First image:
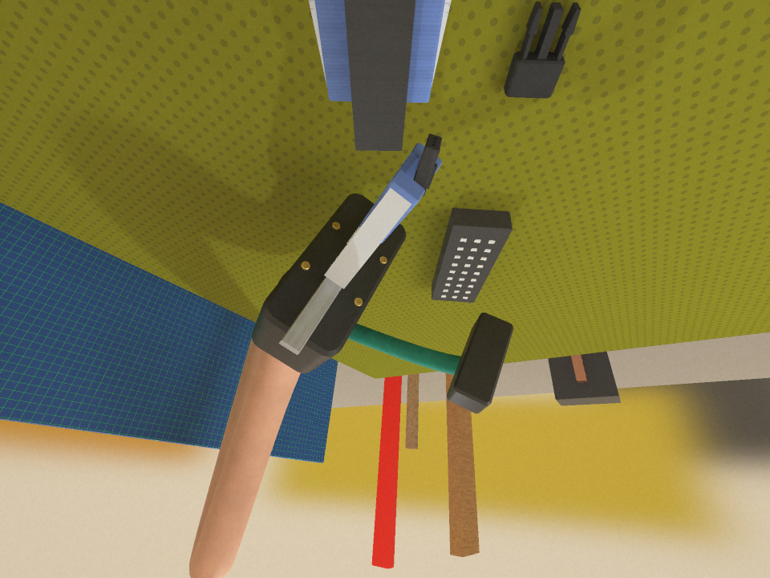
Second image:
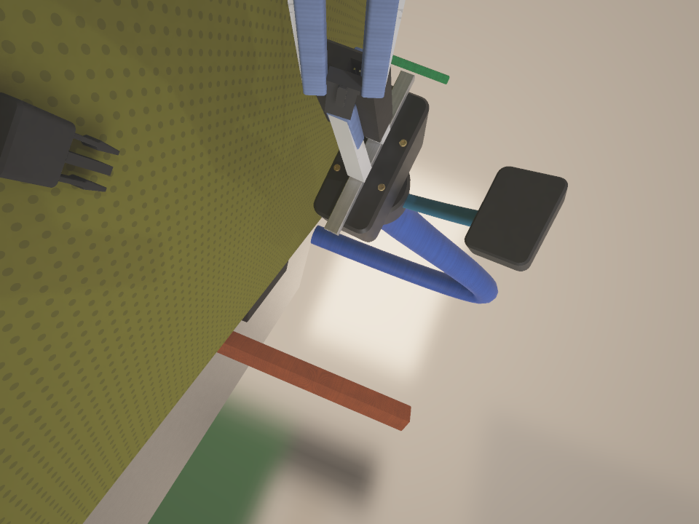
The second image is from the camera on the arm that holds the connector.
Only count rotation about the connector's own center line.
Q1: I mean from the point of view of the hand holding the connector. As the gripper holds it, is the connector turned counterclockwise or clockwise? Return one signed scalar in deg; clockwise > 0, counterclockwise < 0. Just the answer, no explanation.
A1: 12

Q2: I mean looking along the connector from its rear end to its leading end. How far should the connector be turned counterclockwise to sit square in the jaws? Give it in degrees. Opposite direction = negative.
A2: 12
